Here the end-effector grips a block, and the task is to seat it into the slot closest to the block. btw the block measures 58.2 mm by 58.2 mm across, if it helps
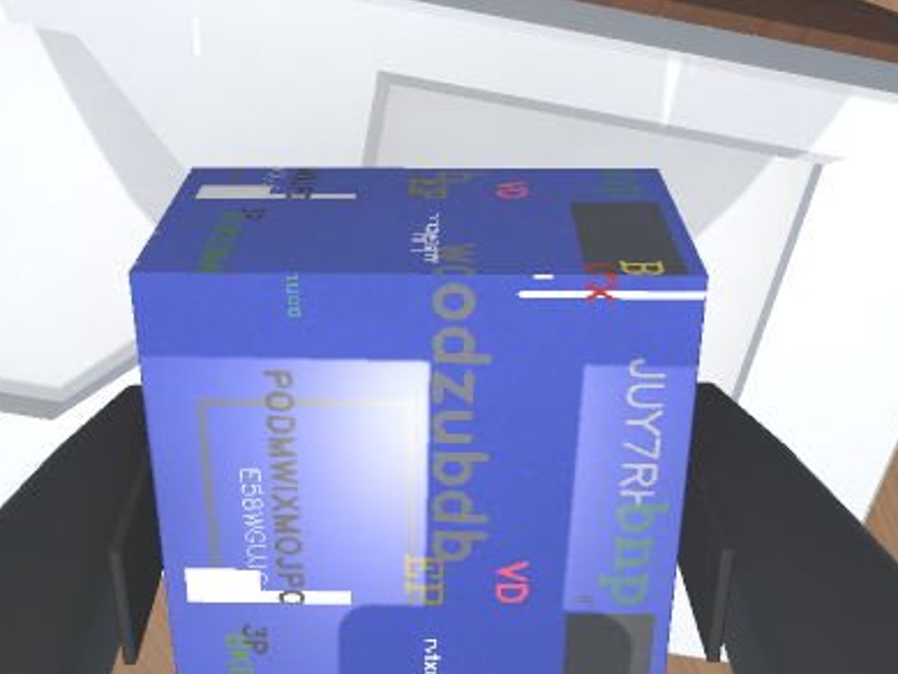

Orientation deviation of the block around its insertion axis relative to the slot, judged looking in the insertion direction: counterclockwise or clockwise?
counterclockwise
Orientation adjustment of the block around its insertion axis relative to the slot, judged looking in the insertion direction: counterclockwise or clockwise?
clockwise
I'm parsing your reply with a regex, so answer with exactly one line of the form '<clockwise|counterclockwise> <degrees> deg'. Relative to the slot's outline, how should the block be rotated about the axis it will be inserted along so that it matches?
clockwise 11 deg
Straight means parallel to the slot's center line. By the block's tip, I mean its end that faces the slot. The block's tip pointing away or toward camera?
away
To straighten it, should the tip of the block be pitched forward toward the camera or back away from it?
The tip should be pitched forward toward the camera.
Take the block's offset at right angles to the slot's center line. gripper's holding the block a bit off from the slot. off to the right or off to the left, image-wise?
to the left
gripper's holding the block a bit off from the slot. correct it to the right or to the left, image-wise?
to the right
